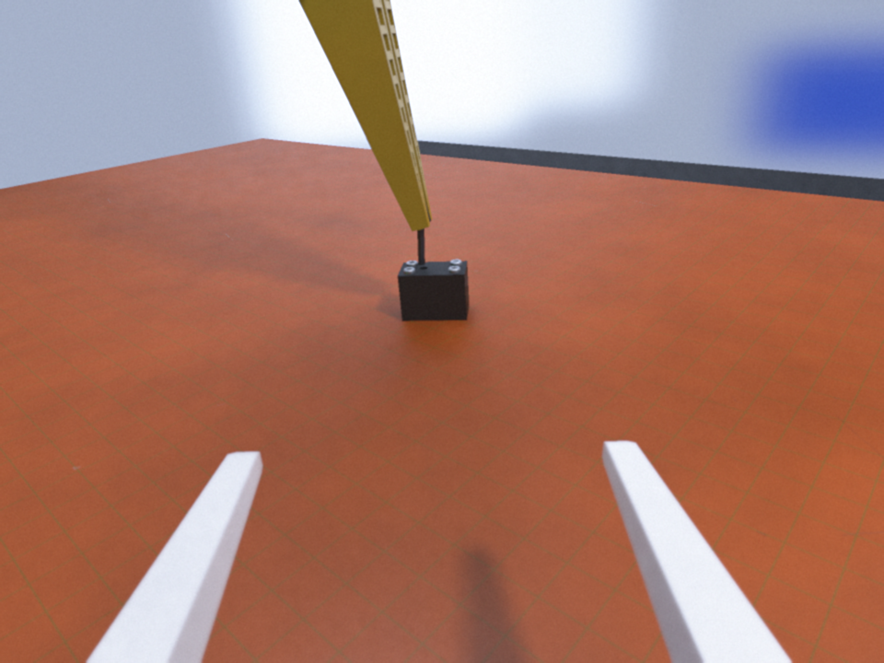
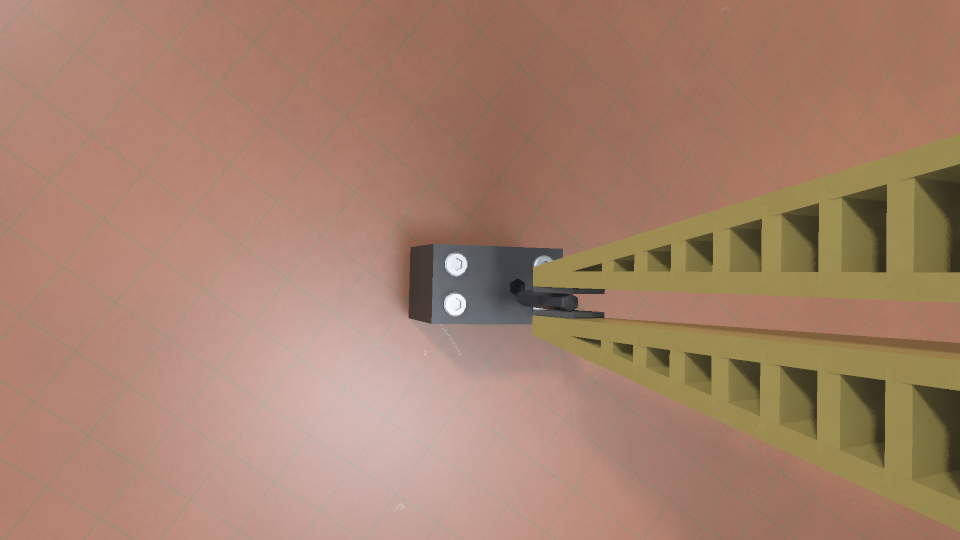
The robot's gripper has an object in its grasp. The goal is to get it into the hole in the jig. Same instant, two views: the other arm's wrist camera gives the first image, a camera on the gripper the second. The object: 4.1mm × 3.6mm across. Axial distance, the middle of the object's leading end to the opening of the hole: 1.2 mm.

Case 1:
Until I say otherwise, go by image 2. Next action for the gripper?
Swing the object's tail end 3 degrees farther from the camera, pivoting on its tip. Move the object 3 mm up in the image and 1 mm closer to the camera. Then guide it straight in.
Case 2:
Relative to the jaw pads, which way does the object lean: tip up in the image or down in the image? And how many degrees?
0 degrees
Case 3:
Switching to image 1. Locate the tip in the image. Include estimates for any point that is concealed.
x=421, y=264
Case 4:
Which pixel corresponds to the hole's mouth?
x=423, y=268
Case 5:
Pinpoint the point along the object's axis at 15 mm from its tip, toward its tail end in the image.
x=421, y=236
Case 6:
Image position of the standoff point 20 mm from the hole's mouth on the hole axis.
x=420, y=230
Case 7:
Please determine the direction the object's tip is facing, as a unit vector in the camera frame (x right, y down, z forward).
[0.01, 0.89, 0.45]
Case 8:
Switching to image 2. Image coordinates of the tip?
x=523, y=297
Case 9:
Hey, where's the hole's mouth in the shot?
x=517, y=287
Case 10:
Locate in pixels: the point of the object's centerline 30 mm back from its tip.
x=566, y=302
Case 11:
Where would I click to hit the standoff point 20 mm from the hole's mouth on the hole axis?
x=548, y=288
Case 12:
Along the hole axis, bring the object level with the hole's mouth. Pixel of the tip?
x=522, y=297
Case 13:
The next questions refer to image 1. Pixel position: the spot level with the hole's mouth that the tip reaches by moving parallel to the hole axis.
x=421, y=266
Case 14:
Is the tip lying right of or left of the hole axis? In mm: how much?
Left, 1 mm
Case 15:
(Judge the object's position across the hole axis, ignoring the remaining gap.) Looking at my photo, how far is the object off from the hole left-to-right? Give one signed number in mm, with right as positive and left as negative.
-1 mm
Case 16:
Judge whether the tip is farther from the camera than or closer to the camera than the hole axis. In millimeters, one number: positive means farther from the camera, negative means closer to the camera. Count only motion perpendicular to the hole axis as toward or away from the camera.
3
